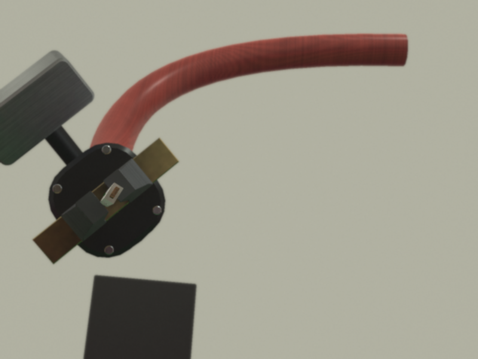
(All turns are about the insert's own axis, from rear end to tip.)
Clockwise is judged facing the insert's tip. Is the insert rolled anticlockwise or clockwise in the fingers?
anticlockwise
